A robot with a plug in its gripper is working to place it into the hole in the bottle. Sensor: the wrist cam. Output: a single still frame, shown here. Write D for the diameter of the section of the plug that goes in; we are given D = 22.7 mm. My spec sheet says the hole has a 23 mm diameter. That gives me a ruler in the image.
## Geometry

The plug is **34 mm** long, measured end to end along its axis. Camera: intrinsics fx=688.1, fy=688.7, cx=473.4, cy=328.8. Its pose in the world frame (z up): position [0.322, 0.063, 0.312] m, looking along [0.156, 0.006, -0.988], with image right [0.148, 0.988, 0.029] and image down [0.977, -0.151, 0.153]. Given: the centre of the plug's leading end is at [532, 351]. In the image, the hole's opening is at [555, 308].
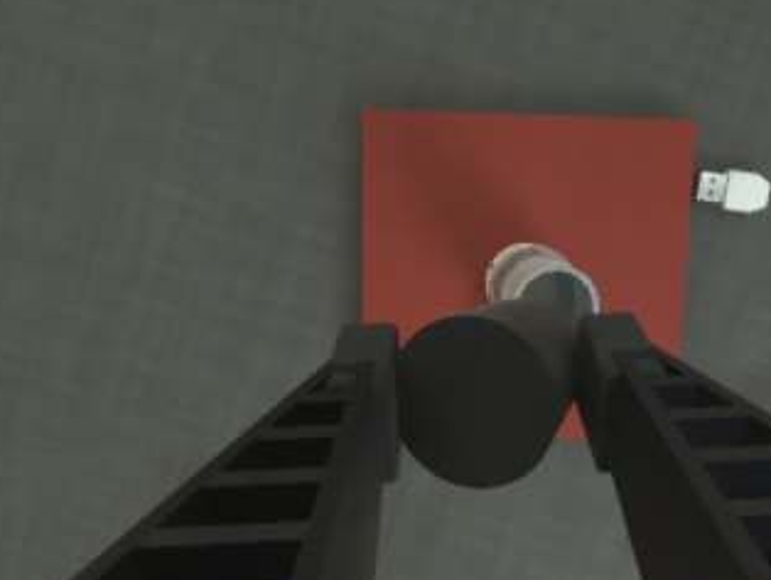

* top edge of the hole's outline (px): [556, 270]
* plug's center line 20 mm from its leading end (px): [500, 378]
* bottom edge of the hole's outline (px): [555, 346]
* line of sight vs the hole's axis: 11 degrees
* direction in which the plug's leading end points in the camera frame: [0.33, -0.18, 0.93]
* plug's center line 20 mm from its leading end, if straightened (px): [547, 375]
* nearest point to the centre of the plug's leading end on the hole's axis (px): [624, 366]
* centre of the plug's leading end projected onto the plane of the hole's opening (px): [500, 299]
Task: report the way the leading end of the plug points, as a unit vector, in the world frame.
[0.02, 0.36, -0.93]
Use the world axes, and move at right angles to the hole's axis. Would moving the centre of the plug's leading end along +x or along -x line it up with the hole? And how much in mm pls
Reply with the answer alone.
5 mm +x
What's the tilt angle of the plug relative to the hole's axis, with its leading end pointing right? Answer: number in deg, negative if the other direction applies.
21
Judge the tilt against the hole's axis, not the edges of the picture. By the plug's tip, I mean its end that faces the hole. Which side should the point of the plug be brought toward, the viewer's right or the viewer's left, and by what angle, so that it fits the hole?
The viewer's left, 21°
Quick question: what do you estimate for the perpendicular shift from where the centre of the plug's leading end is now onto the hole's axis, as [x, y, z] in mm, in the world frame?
[5.3, 16.1, 0.0]
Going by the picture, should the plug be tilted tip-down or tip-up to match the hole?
tip-down
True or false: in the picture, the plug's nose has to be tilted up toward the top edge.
False
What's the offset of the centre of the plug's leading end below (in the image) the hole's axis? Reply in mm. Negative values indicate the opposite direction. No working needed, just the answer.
-3
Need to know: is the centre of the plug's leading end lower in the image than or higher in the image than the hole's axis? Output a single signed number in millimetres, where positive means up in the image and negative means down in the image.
3
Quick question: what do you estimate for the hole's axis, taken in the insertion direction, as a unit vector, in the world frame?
[0.00, 0.00, -1.00]
